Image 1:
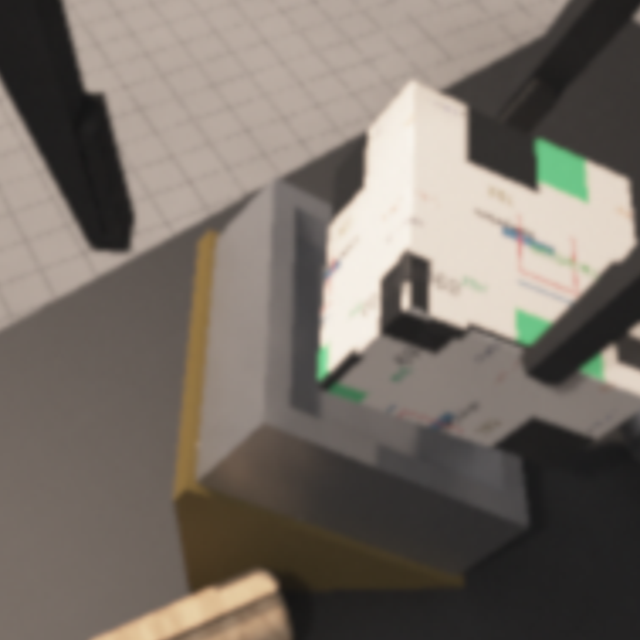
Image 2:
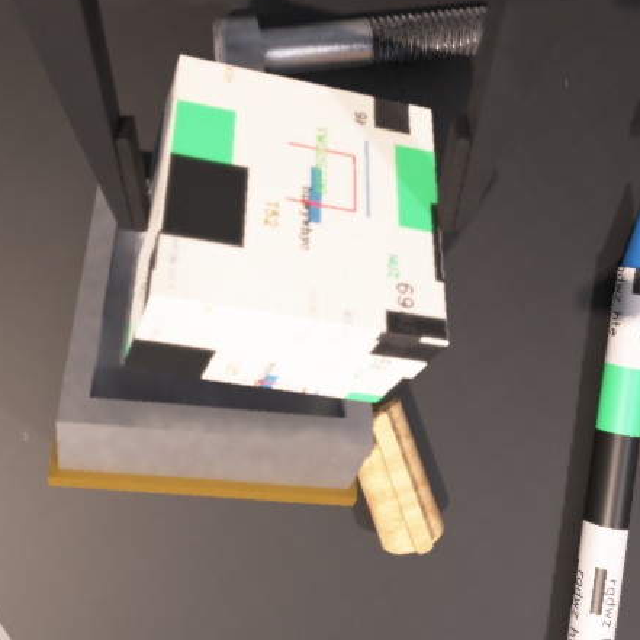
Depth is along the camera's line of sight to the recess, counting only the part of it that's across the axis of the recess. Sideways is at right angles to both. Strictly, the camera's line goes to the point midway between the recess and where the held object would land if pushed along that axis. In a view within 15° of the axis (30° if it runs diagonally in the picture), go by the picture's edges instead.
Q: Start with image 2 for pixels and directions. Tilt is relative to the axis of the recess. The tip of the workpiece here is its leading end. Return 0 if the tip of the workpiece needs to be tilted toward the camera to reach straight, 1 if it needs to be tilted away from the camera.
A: 0
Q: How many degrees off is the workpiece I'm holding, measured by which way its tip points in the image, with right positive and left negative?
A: -7.6°
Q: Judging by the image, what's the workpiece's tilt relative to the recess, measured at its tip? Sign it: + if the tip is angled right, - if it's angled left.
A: -7.6°
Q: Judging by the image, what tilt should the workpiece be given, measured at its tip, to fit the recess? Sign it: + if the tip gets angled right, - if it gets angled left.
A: 7.6°
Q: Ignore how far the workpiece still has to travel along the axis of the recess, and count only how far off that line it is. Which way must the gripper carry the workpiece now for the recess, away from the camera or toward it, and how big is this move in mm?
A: Away from the camera, 2.2 mm.
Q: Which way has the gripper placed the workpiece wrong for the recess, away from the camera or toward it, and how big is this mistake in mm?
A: Toward the camera, 2.2 mm.
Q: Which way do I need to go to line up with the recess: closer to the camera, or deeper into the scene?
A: Deeper into the scene.
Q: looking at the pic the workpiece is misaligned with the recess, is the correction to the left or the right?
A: to the left
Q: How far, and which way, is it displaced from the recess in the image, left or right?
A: 5.8 mm right
